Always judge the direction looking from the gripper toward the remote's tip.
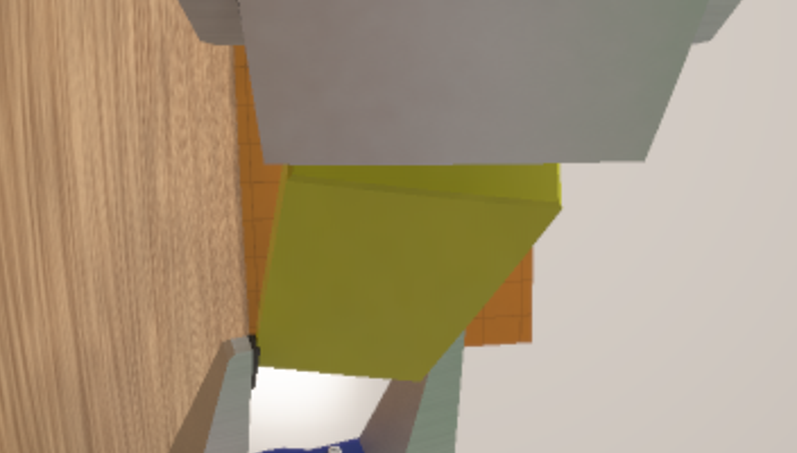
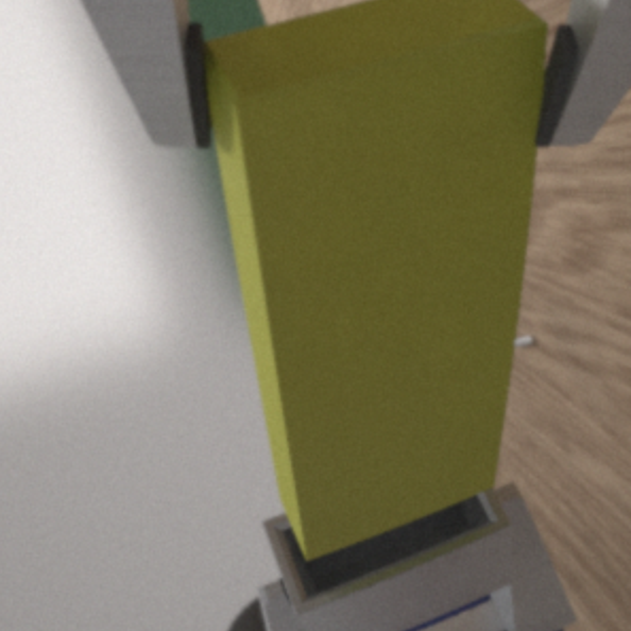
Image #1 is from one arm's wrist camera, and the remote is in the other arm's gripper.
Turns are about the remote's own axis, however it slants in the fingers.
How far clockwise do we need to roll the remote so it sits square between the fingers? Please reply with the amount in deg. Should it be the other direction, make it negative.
20
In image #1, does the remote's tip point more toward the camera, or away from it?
Toward
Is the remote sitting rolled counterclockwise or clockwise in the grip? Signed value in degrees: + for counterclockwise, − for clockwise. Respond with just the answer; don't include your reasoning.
20
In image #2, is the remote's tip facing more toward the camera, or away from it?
Away
